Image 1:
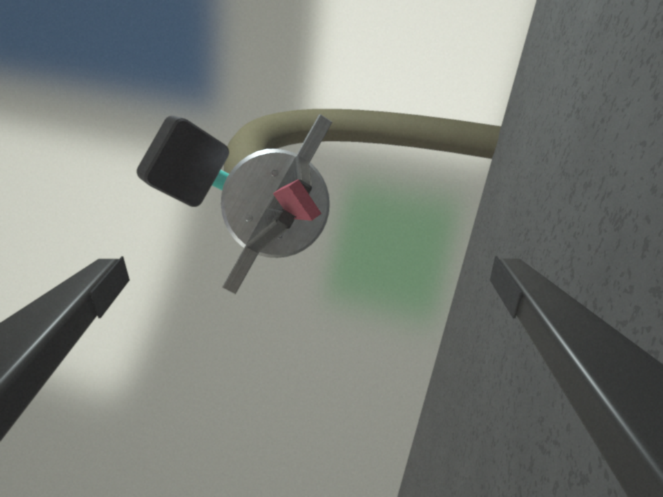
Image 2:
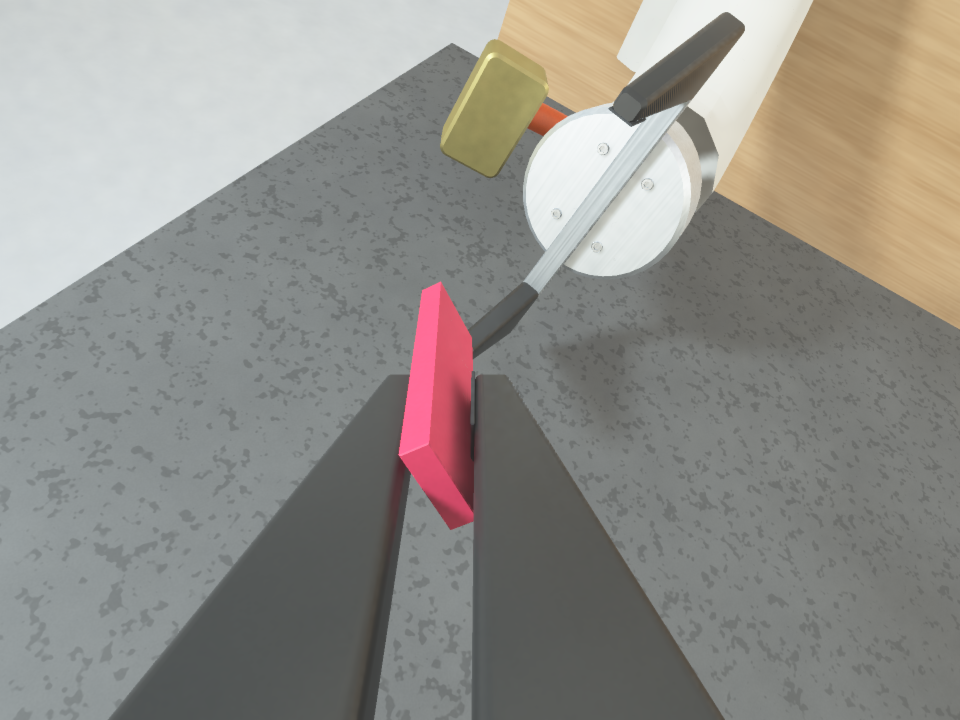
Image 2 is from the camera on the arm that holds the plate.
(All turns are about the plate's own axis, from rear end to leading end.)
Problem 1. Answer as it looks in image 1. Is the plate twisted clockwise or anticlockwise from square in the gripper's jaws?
clockwise
